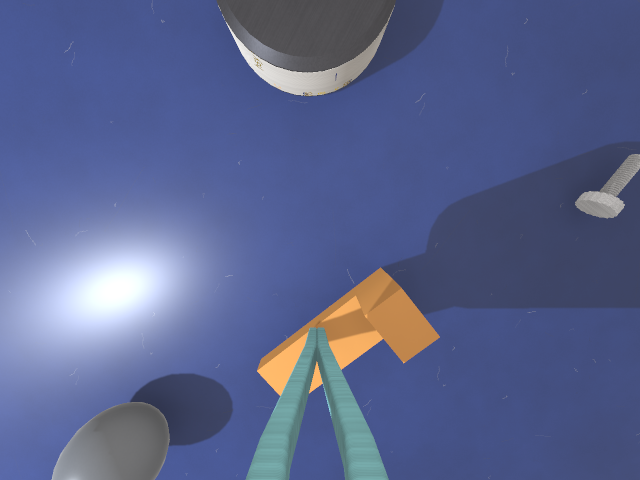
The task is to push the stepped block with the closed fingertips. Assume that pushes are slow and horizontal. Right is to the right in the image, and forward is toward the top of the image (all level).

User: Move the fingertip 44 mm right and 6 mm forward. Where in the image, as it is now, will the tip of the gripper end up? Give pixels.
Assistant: [388, 327]

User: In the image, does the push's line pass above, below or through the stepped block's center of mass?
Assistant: Through it

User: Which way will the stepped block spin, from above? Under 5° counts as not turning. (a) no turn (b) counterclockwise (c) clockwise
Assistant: a

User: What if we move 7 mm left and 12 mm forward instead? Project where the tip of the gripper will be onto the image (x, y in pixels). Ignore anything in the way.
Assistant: [305, 317]

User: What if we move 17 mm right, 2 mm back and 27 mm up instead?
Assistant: [351, 368]
